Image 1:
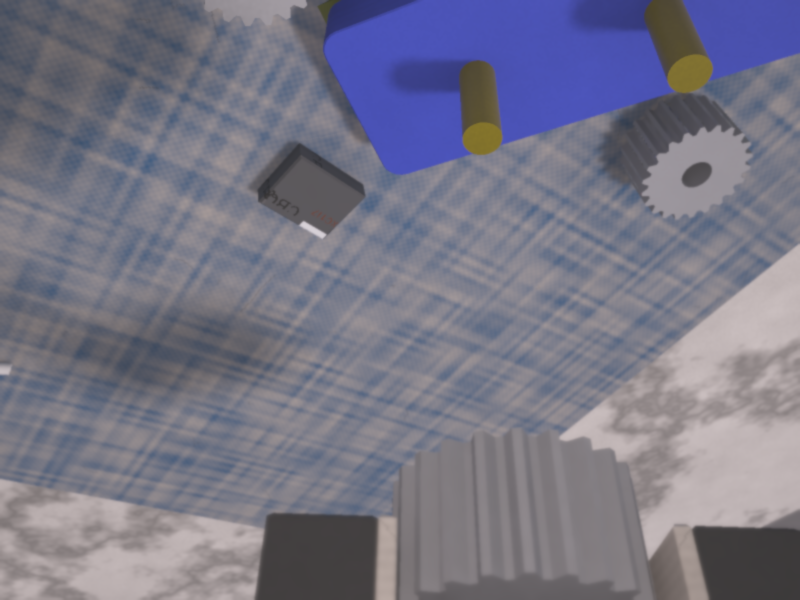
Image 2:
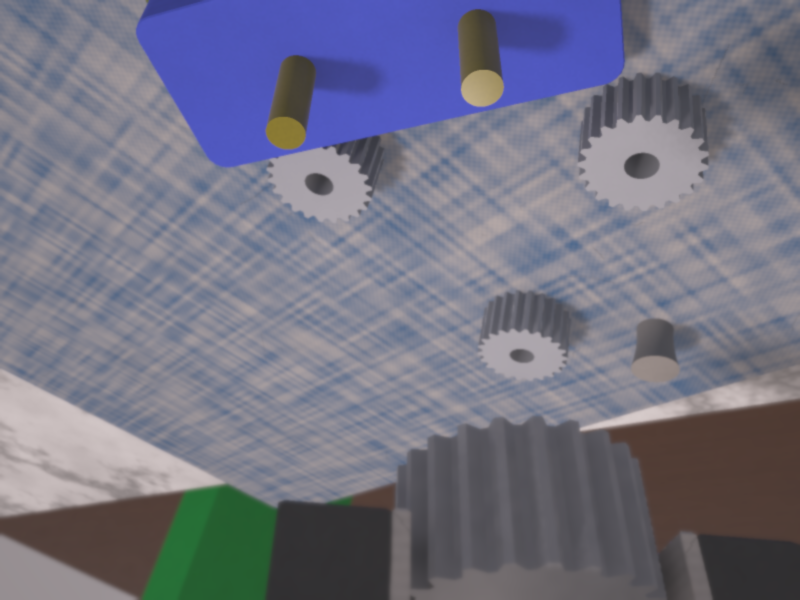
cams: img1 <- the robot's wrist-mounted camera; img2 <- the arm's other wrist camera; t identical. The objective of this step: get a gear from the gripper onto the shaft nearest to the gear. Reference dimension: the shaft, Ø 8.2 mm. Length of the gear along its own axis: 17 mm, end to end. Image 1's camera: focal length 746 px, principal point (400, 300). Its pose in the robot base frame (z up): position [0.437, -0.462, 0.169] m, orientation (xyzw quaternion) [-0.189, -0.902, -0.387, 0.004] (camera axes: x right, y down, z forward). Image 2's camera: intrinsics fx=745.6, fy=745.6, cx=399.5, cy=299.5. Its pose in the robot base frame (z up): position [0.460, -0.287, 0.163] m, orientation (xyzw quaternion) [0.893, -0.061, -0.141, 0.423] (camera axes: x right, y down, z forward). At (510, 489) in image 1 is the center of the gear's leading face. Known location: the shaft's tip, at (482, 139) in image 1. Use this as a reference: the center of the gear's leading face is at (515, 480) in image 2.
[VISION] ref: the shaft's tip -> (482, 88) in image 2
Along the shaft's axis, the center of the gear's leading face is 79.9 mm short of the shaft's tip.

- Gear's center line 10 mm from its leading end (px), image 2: (522, 558)
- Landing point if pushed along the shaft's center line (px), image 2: (482, 109)
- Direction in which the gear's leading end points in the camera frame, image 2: [0.02, -0.76, 0.66]
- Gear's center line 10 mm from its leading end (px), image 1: (517, 566)
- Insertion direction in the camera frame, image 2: [0.02, -0.76, 0.66]
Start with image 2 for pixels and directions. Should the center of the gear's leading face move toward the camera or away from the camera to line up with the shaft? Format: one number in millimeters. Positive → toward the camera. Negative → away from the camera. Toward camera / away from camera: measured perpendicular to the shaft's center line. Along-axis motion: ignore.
4.7
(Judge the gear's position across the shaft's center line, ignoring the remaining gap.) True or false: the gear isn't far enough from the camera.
False
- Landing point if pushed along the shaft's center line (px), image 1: (479, 120)
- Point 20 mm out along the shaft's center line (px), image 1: (488, 204)
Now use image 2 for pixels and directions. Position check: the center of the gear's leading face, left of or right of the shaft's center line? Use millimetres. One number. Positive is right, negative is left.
-0.4
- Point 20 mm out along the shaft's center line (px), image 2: (488, 153)
